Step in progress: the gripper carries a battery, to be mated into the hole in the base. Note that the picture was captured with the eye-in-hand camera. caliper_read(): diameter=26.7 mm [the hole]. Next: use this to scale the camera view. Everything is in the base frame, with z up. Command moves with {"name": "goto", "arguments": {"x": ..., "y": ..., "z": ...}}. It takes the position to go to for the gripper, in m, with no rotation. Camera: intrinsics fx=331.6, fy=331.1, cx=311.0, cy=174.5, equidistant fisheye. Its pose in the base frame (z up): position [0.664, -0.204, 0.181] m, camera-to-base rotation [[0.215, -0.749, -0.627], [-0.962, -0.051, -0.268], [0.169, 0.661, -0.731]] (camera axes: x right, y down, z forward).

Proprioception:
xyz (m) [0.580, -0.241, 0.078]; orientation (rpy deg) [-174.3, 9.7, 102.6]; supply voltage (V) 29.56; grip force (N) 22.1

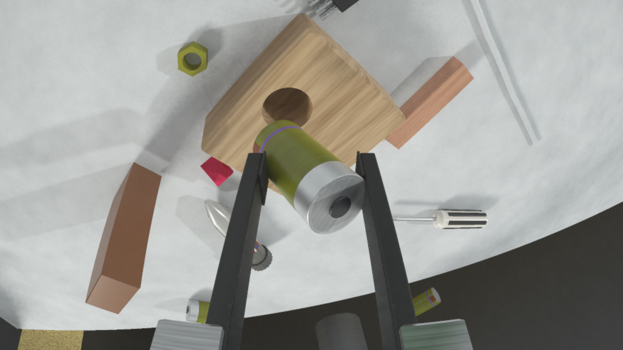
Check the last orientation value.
[-174.3, 9.7, 102.6]
